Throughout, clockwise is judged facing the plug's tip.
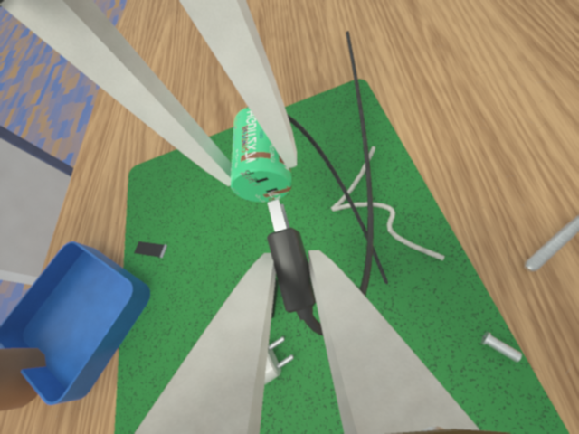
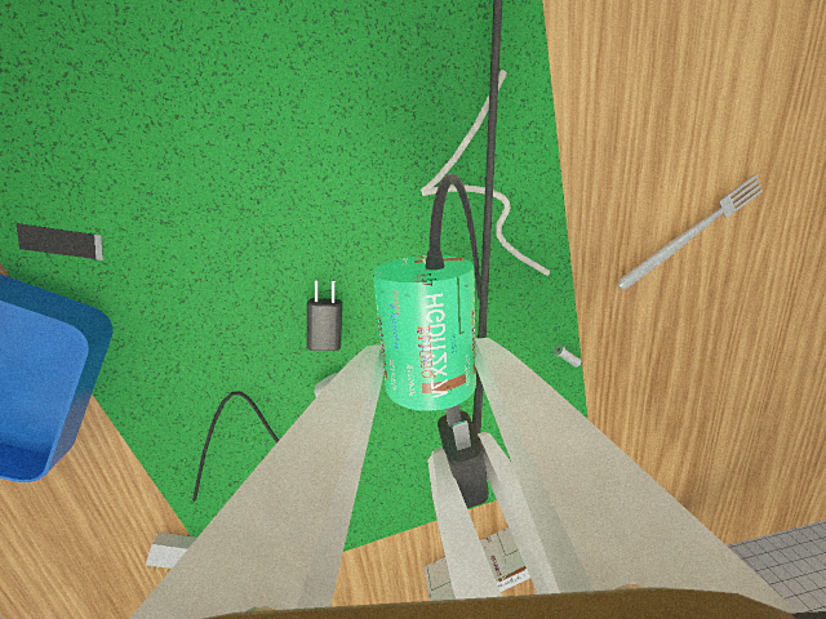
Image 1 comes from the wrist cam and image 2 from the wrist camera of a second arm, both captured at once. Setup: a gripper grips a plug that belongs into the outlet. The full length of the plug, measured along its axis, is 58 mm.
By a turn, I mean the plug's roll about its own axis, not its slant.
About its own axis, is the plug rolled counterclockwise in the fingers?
no
